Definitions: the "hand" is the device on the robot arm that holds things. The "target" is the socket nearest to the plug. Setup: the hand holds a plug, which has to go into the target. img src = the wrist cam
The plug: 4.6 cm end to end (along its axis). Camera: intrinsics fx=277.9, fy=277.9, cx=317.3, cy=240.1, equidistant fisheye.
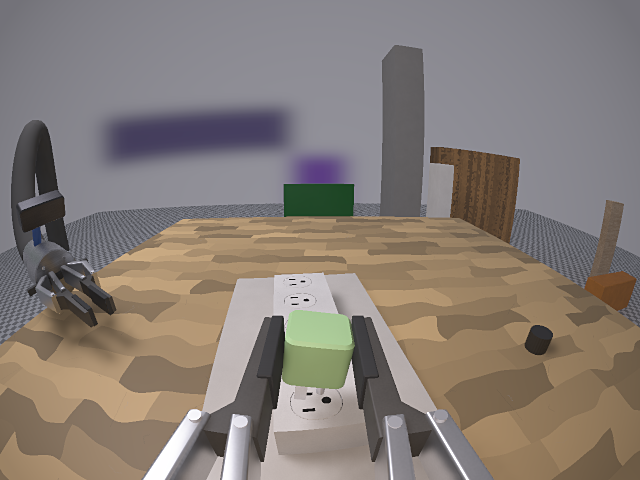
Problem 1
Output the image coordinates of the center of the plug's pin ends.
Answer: (309, 391)
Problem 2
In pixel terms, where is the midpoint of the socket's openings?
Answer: (316, 401)
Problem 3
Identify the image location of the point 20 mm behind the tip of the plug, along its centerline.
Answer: (313, 366)
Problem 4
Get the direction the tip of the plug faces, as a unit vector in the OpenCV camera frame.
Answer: [-0.13, 0.95, 0.30]
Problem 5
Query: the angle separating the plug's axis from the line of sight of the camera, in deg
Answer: 42
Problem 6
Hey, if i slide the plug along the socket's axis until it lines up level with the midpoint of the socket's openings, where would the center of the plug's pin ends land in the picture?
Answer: (309, 402)
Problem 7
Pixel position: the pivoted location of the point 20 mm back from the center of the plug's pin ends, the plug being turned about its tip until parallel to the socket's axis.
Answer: (308, 366)
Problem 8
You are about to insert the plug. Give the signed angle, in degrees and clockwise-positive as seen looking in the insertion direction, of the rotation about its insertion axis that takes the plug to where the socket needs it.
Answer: -7°
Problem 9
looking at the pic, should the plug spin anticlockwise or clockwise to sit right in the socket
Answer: anticlockwise
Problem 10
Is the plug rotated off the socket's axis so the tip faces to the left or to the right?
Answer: left
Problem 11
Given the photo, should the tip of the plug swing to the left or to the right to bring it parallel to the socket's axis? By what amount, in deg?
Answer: 7° right
